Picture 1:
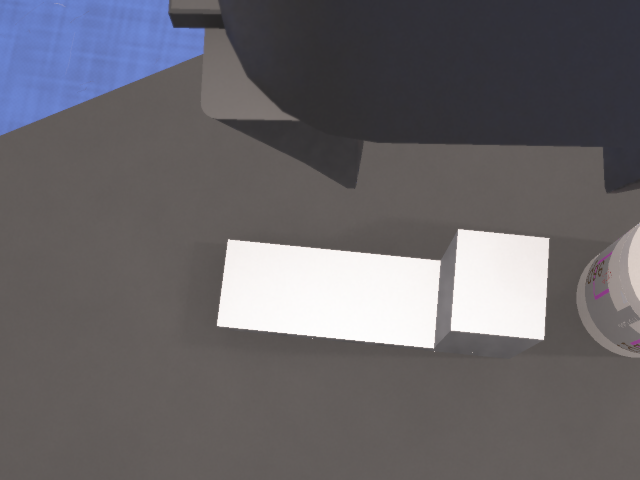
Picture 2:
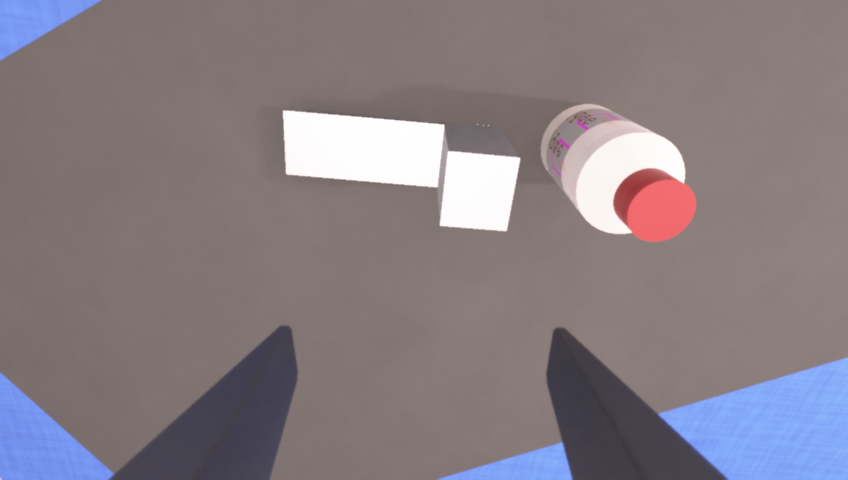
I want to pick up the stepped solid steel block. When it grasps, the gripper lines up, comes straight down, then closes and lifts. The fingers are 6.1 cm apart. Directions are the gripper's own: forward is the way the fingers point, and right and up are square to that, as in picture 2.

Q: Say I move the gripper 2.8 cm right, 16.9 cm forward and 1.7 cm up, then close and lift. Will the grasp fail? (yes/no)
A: no

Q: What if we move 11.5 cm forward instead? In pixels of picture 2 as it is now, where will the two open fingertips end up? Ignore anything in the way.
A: (358, 187) and (488, 188)

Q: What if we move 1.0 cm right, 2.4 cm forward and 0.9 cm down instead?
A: (352, 322) and (558, 324)

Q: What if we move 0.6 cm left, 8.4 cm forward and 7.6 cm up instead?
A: (315, 1) and (499, 2)

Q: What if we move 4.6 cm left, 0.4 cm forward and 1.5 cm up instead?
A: (93, 286) and (356, 288)

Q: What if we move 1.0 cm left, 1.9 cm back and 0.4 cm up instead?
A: (216, 396) and (525, 398)

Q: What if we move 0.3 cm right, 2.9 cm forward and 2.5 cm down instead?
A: (335, 351) and (525, 352)

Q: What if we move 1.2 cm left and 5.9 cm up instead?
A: (190, 94) and (524, 97)

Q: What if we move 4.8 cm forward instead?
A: (331, 256) and (514, 257)
